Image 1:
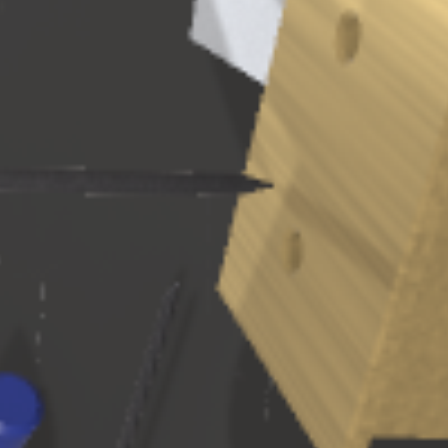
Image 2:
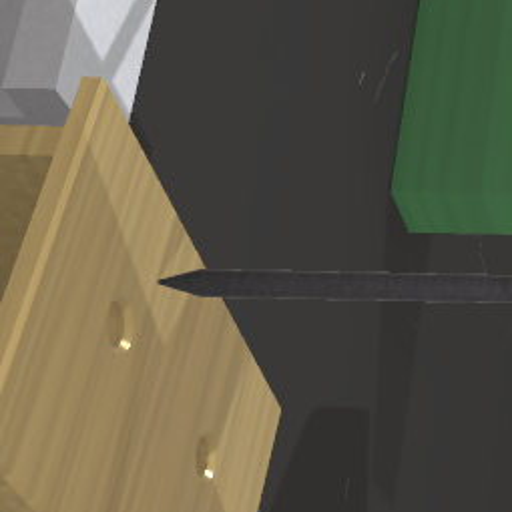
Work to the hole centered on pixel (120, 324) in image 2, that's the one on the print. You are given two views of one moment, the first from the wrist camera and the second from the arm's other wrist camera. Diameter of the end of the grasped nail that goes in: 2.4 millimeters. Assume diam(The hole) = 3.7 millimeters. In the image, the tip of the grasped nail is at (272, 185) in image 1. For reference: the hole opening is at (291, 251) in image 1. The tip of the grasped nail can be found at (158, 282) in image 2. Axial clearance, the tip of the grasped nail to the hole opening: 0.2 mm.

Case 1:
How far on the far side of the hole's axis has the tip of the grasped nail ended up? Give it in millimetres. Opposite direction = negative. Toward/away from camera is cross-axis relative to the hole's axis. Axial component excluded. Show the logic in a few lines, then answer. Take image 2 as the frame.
Image 2: leading end at (158, 282), hole at (120, 324)
Image 1: leading end at (272, 185), hole at (291, 251)
Let g be the gap along the axis, d the offset away from image 2's camera, and s the offset downward in image 2
s ≈ -3.5 mm
In image 2 it looks 2.9 mm out along the axis: 0.91 g + 0.4 d + 0.01 s = 2.9
In image 1 it looks -6.4 mm across the axis (down is positive): -0.99 d - 0.11 s = -6.4
Solving: g = 0.2 mm, d = 6.9 mm
=> +6.9

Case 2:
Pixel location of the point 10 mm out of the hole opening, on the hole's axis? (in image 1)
(185, 249)

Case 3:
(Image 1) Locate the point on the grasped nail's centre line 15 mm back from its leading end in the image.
(118, 182)

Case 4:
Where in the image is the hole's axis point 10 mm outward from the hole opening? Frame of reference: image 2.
(247, 326)

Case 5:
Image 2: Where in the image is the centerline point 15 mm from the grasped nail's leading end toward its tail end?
(339, 285)

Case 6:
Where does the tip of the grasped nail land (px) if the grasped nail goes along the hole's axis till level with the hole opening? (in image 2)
(156, 282)

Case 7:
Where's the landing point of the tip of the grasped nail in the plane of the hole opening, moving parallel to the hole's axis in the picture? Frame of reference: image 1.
(274, 185)
